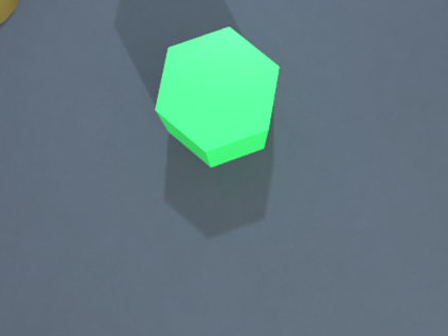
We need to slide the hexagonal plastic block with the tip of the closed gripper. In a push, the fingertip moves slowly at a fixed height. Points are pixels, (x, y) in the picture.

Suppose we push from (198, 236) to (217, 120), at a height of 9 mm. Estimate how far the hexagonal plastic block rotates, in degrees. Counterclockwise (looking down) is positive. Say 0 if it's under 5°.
0
